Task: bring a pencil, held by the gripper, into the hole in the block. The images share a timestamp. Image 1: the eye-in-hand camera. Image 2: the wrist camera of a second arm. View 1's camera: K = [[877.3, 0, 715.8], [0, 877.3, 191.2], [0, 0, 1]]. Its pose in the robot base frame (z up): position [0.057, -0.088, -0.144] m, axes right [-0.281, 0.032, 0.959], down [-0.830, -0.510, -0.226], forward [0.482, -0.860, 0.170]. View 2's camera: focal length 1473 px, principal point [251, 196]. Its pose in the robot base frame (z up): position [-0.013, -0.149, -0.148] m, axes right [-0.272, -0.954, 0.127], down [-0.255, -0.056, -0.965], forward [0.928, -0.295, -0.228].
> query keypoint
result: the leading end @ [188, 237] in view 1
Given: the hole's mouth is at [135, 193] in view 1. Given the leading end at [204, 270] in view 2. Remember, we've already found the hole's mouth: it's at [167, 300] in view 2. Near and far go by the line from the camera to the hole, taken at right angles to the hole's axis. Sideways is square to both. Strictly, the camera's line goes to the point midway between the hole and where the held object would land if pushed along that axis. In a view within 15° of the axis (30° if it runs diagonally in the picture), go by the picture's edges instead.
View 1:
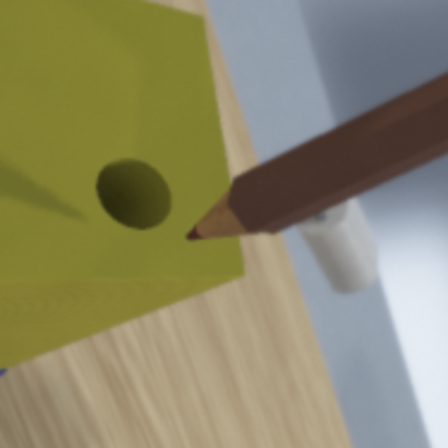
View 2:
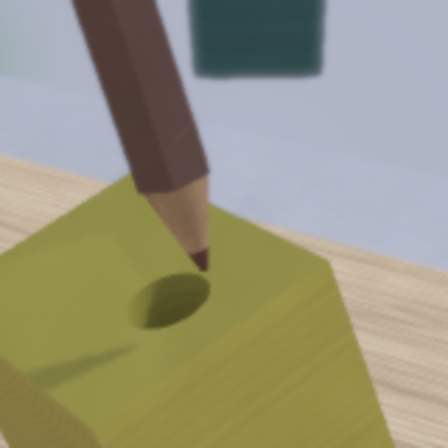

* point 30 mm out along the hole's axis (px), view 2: [64, 58]
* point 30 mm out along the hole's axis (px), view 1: [305, 114]
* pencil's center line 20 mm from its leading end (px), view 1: [312, 178]
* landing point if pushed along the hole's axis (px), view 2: [221, 311]
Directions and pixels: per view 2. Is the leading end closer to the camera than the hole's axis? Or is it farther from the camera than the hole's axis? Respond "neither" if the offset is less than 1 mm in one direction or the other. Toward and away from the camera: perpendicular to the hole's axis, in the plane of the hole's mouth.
closer
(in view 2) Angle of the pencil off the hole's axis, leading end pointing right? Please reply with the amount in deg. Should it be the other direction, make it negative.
-3.3
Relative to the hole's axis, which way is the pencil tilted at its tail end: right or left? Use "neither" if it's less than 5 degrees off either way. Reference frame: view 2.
neither
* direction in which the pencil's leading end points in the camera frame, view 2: [0.28, 0.88, 0.39]
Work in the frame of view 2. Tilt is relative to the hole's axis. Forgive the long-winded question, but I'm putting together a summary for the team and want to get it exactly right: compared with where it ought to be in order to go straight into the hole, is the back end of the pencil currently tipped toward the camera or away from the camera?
Away
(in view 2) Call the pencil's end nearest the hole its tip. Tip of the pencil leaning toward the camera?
Yes
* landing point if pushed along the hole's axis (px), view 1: [160, 249]
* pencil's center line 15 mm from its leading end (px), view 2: [160, 137]
